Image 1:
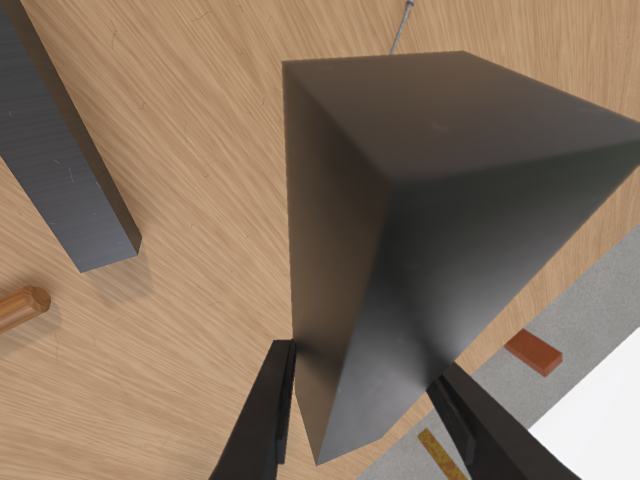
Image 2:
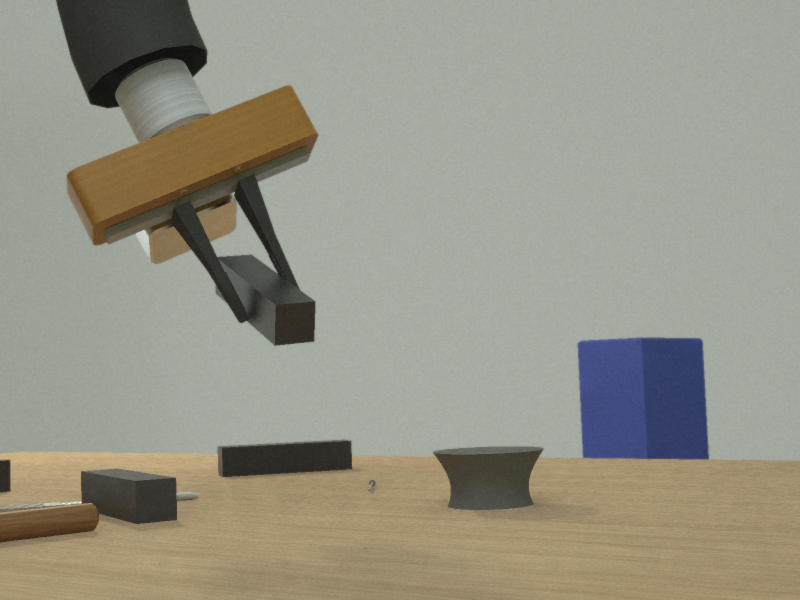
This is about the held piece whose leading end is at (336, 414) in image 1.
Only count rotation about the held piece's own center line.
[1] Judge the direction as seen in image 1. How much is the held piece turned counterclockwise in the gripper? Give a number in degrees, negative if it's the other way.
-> 19

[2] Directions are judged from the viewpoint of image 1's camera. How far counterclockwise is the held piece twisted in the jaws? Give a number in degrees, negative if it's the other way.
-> 19

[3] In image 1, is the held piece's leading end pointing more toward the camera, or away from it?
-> away
